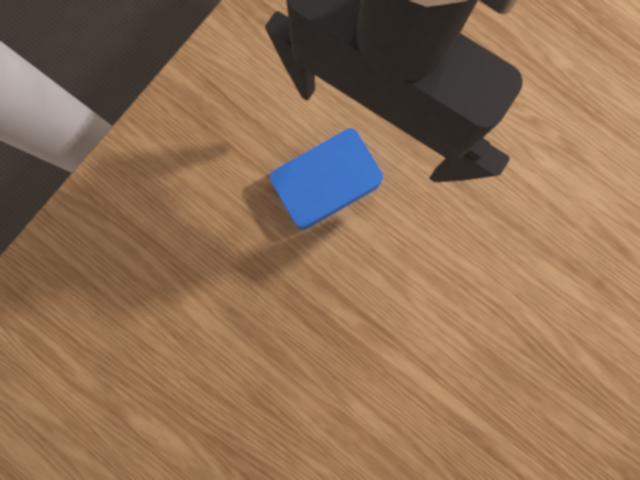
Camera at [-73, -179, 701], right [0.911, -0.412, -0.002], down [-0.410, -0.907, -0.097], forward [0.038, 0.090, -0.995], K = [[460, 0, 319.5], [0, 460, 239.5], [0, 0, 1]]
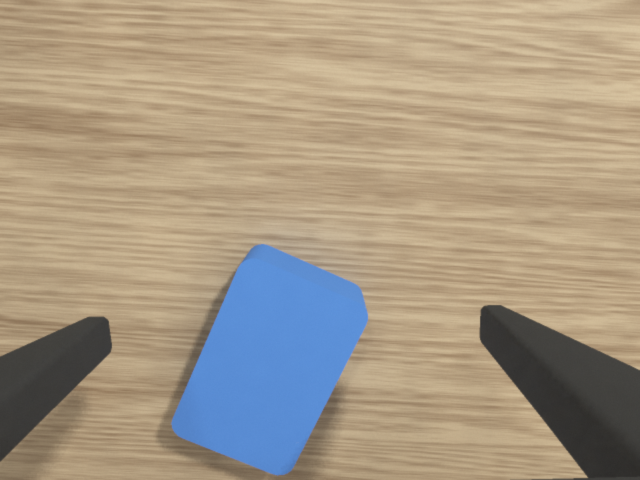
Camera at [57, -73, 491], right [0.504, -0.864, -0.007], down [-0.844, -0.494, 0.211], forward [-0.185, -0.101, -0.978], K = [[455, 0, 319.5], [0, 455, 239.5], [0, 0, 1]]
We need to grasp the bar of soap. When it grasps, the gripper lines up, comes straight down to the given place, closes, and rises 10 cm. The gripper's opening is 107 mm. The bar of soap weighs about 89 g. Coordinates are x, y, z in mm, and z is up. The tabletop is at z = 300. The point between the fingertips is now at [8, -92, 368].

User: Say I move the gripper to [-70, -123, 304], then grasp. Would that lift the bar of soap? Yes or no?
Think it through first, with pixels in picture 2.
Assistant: Open fingertips: [161, 442] and [392, 436]
Their height above the table: 4 mm
Way in: clear.
The fingers overlap it by 21 mm from their tips.
They meet a corner or a slope.
That's too steep for friction to hold.
Answer: No

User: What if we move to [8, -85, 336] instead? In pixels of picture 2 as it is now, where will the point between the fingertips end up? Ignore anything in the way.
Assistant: [281, 283]

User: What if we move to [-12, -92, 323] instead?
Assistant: [276, 322]
